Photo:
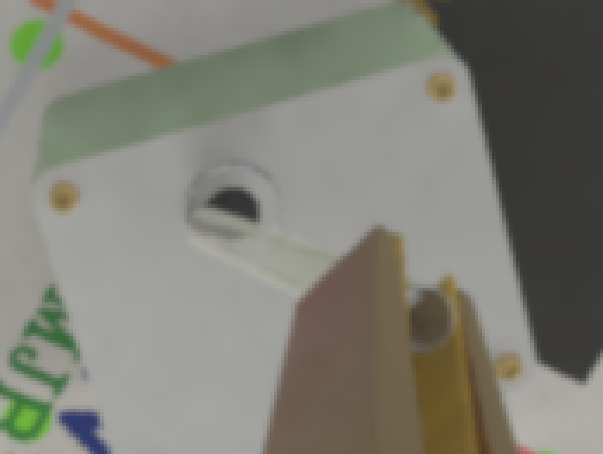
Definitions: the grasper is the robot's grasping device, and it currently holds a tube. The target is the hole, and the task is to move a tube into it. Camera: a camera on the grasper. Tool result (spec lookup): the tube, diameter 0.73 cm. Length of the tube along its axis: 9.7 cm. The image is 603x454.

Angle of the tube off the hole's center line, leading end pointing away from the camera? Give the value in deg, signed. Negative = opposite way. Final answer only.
15
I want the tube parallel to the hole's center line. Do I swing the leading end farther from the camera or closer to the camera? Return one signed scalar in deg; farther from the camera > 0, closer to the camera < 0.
-15
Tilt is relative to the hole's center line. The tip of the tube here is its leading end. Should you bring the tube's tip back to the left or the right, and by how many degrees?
The right, 14°
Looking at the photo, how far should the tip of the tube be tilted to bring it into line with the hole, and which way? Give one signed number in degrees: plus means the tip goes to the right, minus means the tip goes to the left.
14°
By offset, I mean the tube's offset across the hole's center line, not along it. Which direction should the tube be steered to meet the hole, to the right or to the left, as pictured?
It should be steered to the right.
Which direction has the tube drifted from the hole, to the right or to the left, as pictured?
It has drifted to the left.
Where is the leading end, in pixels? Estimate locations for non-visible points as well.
(205, 228)
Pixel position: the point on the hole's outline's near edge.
(227, 187)
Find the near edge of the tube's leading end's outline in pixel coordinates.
(200, 208)
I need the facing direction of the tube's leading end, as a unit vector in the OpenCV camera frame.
[-0.34, 0.11, 0.93]
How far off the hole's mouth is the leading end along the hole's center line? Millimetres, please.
2 mm
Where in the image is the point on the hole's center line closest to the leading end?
(233, 218)
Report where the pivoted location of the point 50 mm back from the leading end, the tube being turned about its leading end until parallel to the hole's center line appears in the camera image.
(228, 373)
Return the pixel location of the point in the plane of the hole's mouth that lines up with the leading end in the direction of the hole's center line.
(205, 223)
